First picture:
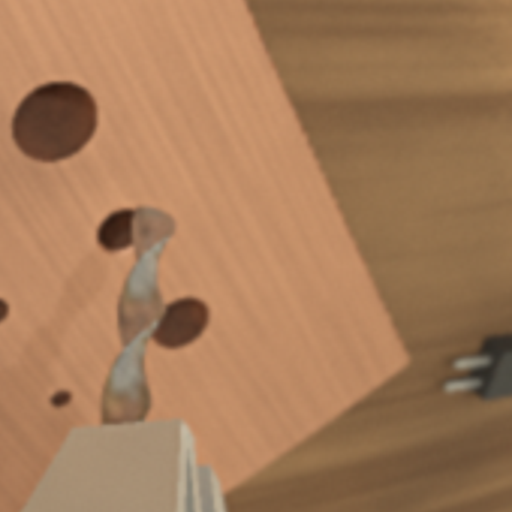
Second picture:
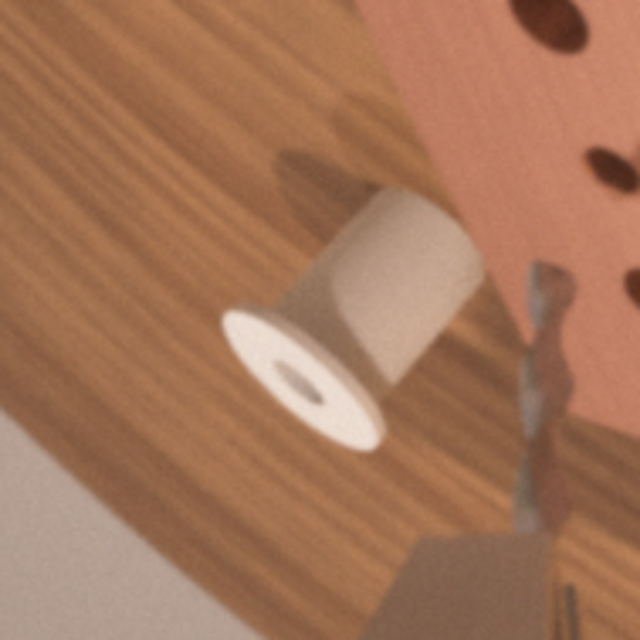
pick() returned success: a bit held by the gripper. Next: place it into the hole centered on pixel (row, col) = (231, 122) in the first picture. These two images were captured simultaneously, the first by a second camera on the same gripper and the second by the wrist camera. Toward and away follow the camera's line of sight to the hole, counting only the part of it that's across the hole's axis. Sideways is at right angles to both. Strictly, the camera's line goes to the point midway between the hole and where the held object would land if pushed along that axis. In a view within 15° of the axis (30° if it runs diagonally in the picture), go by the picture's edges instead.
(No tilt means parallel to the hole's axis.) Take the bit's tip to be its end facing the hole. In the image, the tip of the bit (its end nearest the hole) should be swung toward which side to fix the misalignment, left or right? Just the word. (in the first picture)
left
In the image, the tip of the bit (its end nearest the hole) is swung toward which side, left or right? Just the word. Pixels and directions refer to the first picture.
right
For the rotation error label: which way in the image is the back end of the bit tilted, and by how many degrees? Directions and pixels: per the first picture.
Left, 33°
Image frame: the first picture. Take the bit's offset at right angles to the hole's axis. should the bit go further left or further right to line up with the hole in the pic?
further left
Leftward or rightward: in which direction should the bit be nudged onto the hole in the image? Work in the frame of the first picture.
Leftward
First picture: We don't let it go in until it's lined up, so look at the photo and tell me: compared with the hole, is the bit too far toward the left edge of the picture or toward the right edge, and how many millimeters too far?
Toward the right edge, 3.9 mm
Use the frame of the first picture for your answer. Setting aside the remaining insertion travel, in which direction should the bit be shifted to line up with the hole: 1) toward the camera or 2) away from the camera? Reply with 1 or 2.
2
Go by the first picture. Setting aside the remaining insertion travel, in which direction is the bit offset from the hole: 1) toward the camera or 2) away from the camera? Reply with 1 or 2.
1
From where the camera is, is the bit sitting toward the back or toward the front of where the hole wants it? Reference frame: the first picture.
front
